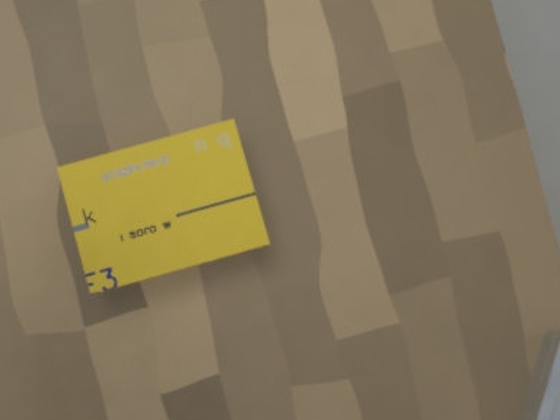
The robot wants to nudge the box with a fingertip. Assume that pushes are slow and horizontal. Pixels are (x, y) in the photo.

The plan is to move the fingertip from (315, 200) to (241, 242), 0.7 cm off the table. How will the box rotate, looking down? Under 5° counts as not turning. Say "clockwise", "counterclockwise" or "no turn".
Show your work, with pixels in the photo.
In the photo, it goes mostly left.
The center of mass is at (165, 208).
The push's line passes below the center of mass.
Pushing left, below the center of mass, turns it clockwise.
Answer: clockwise
